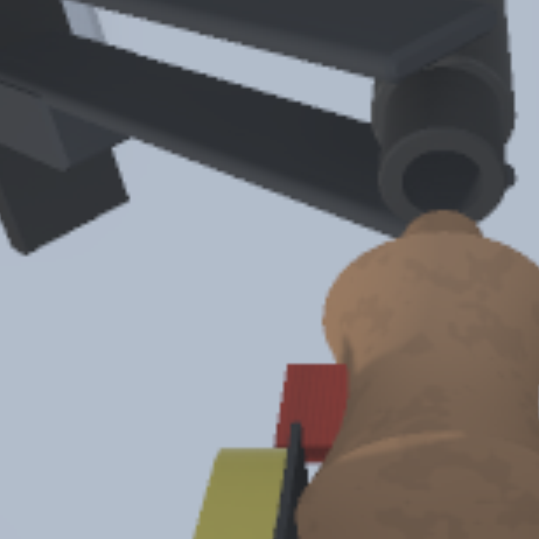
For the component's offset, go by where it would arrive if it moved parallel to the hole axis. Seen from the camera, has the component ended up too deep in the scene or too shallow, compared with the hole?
Too shallow
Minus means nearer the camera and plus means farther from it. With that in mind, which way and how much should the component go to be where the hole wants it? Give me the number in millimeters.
+1.5 mm
